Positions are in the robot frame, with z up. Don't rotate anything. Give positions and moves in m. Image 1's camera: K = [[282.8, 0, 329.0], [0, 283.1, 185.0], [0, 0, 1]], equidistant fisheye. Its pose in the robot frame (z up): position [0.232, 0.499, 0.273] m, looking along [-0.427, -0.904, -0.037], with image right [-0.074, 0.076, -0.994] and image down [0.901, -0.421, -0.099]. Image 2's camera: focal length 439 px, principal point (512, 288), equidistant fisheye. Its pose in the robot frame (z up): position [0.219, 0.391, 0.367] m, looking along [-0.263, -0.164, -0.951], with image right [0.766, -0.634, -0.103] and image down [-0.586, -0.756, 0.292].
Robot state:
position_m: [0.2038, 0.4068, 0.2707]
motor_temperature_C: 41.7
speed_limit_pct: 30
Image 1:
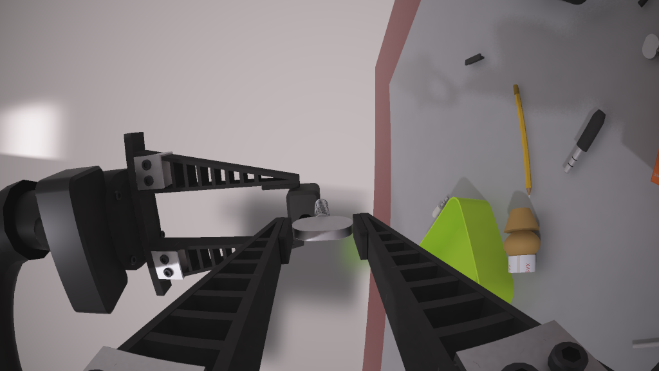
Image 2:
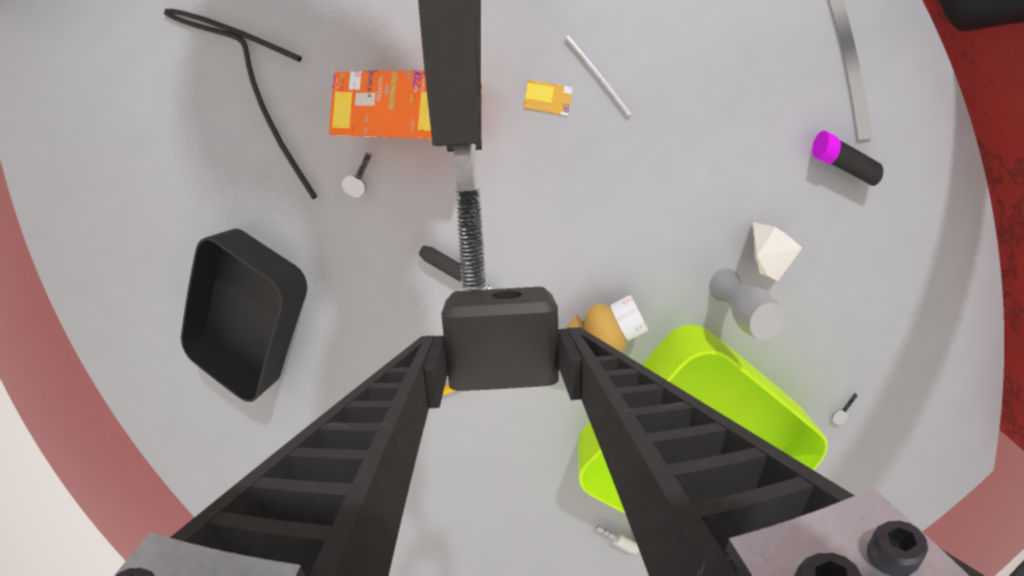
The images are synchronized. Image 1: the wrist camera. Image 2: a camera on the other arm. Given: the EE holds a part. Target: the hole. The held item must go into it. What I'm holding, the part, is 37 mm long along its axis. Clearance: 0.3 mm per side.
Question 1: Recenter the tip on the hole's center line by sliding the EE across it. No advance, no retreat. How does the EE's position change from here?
[0.0068, -0.0049, 0.0063]
